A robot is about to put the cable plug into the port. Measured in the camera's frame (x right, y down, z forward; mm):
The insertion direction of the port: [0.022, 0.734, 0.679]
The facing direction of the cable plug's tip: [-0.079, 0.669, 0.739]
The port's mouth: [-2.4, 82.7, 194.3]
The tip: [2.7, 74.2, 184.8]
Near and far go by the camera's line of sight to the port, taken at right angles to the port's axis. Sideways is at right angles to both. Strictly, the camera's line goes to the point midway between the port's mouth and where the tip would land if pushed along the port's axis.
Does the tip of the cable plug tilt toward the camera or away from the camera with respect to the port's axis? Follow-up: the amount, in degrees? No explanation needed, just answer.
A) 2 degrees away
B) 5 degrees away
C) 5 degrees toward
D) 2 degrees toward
B
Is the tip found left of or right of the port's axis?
Right
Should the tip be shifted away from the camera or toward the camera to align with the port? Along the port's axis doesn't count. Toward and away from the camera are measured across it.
Away
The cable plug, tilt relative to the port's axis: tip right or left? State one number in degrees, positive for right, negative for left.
-6
